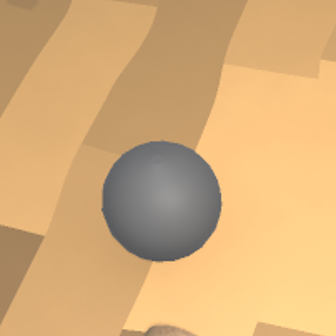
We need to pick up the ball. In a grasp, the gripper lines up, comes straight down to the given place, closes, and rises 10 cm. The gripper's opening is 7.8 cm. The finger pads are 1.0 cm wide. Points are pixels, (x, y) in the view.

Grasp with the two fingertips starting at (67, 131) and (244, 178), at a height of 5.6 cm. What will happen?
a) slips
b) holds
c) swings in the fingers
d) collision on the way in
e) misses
e
